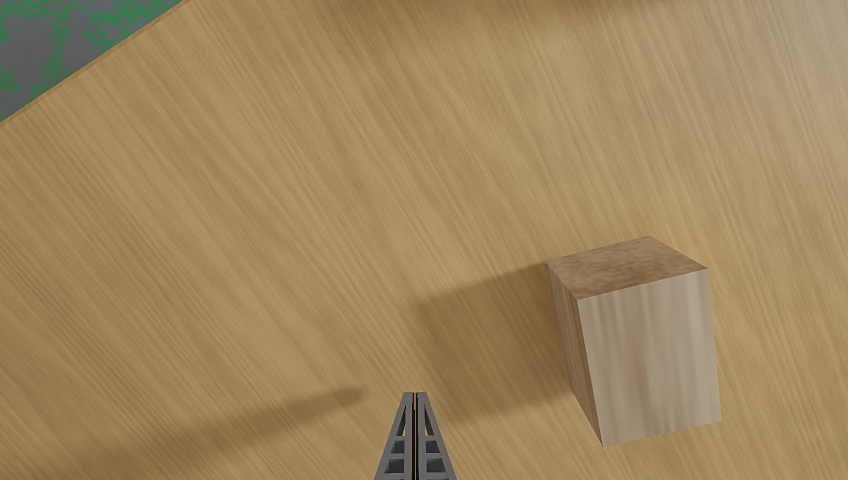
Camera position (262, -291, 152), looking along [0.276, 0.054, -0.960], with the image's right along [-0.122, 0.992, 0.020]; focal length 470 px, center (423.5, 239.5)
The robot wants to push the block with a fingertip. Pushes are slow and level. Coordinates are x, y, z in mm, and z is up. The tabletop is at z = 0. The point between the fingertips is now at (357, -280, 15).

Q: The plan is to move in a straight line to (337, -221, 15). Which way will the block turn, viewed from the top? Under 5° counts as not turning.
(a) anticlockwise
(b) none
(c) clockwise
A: a

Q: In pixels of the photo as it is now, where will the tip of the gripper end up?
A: (598, 362)

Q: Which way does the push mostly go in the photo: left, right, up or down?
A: right
